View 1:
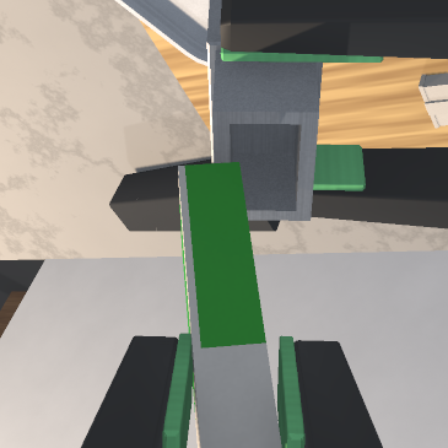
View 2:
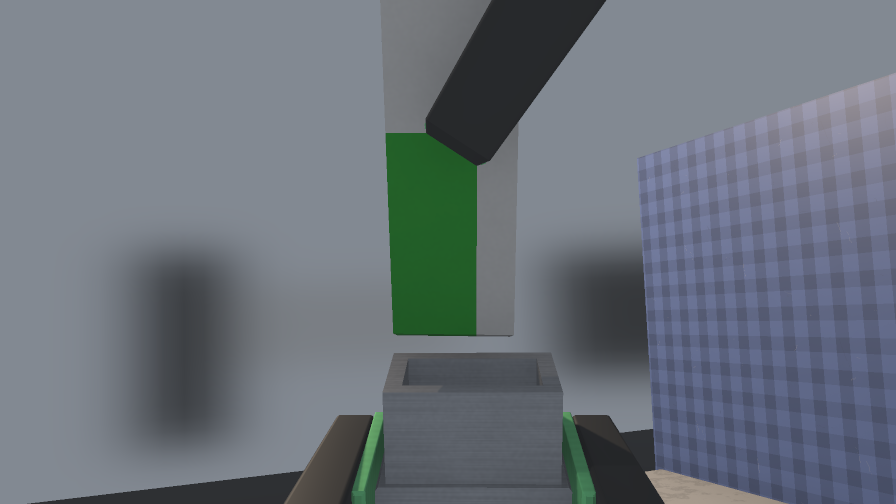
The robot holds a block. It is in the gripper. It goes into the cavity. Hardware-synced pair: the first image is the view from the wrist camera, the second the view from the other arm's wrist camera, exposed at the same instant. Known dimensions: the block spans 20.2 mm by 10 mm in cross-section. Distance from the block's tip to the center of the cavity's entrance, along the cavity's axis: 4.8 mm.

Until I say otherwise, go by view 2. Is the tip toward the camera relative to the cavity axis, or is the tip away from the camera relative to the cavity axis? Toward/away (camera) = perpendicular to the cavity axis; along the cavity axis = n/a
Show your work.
View 2: tip at [454, 324], cavity at [472, 371]
View 1: tip at [208, 202], cavity at [264, 169]
Let g be the gap along the axis, d the offset away from view 2's camera, and s the offset to the right in view 2
s ≈ -2.9 mm
In view 2 it looks 8.0 mm out along the axis: 0.93 g + 0.37 d = 8.0
In view 1 it looks -9.4 mm across the axis (right is positive): -1.0 d = -9.4
Solving: g = 4.9 mm, d = 9.4 mm
Answer: Away
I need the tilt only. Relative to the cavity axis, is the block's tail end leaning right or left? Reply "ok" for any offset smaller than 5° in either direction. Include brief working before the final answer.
Tip at [454, 324]
50 mm back along its center line: [452, 24]
If it were straight, that would be at [451, 25]
The difference has a component of 1.6 px right
At about 6.44 px/mm, that's 1.6 / 6.44 = 0.2 mm
Its tail end leans asin(0.2 / 50) = 0° that way
Answer: ok
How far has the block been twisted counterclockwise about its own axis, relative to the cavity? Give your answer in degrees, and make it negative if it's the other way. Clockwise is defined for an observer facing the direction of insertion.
-1
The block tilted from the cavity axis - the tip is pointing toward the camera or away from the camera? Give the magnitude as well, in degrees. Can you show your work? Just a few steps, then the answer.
If it were straight, the block would be seen about 72° from end-on
It's seen about 65° from end-on
Its tail end leans 72 - 65 = 7° toward the camera, so its tip points away from the camera
Answer: Away, 7°
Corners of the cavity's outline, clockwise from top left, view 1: [229, 123], [301, 124], [296, 211], [231, 210]
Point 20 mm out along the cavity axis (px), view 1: [264, 264]
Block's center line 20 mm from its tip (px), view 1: [219, 300]
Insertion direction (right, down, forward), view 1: [0.02, -0.71, 0.70]
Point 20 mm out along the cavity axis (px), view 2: [471, 251]
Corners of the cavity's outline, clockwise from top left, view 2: [408, 358], [536, 358], [543, 385], [401, 385]
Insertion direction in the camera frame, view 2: [0.01, 0.98, 0.21]
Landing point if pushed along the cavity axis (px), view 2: [454, 351]
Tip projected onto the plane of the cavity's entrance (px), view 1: [210, 180]
